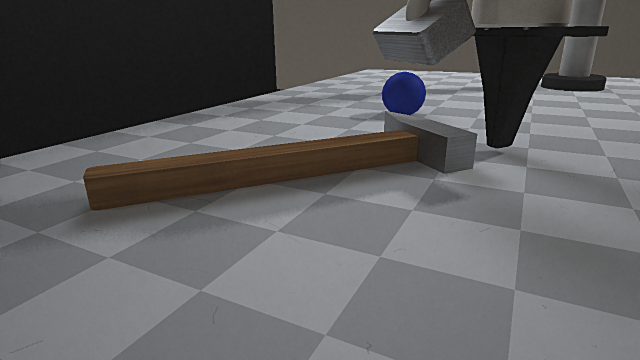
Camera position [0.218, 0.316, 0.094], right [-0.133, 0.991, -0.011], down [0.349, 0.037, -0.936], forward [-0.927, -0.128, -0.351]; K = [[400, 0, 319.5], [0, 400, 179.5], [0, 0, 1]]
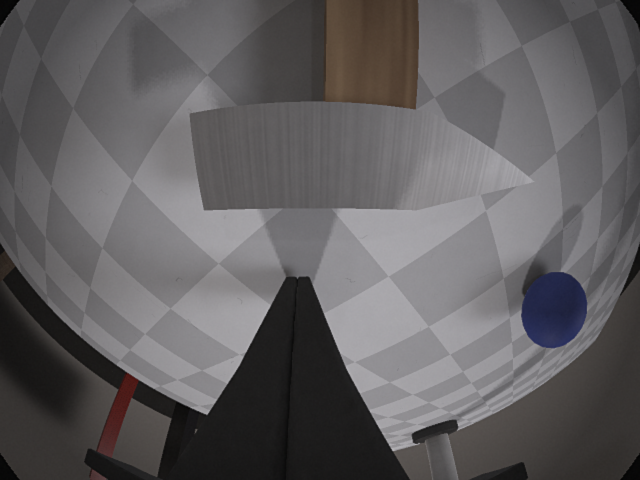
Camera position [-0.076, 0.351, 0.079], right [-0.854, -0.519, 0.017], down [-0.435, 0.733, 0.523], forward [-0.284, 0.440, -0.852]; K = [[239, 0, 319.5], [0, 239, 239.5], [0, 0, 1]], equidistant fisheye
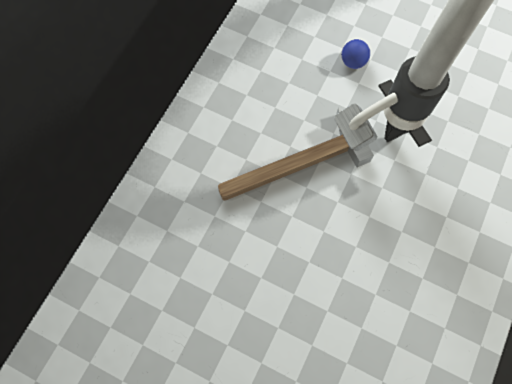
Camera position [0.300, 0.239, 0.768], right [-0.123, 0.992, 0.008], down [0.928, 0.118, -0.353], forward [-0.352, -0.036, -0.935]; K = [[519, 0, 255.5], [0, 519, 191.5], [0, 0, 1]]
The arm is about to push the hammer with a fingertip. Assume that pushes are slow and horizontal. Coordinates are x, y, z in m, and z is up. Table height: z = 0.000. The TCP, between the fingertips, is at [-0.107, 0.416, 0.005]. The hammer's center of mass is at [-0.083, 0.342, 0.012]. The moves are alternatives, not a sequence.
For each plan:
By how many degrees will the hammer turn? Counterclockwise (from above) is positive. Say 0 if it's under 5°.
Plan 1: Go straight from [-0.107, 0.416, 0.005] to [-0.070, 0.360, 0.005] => -17
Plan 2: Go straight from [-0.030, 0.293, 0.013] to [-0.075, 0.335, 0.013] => -14
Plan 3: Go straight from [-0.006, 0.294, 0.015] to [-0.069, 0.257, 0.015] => -28
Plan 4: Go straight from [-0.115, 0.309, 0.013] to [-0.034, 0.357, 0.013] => 46
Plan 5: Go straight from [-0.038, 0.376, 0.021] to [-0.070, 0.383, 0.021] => 14
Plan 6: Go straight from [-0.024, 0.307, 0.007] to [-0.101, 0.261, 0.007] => -49
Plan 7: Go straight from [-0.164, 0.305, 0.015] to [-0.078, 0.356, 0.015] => -26
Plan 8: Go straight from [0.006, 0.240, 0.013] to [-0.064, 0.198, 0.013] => -28
